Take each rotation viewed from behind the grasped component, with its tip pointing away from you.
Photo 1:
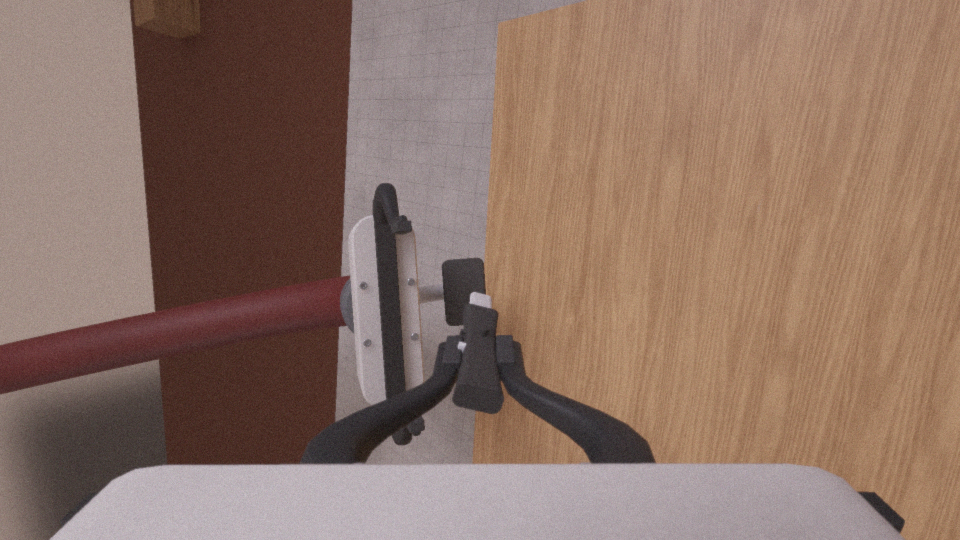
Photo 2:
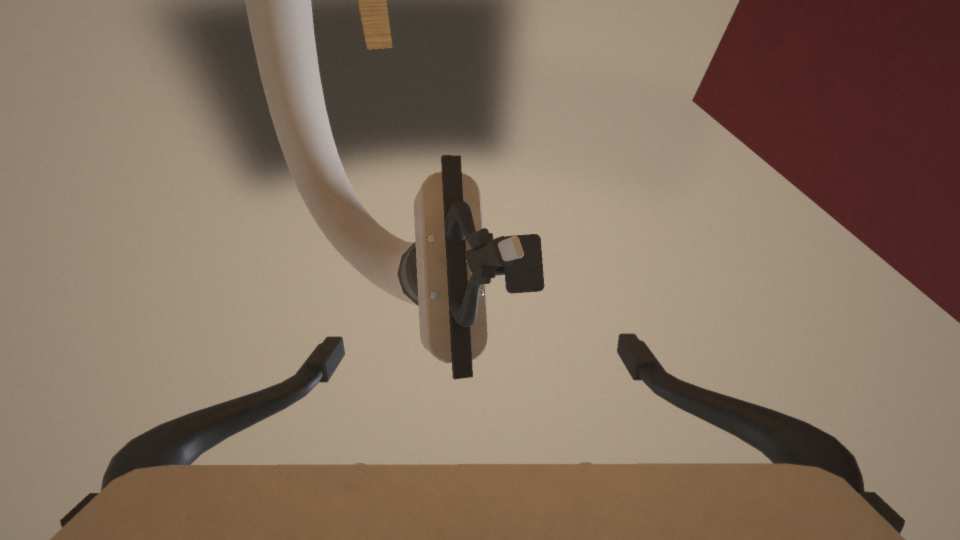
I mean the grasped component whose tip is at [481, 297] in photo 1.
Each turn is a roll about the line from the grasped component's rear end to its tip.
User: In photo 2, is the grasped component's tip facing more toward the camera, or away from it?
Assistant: toward
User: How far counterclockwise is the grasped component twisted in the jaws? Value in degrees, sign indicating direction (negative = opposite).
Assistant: -16
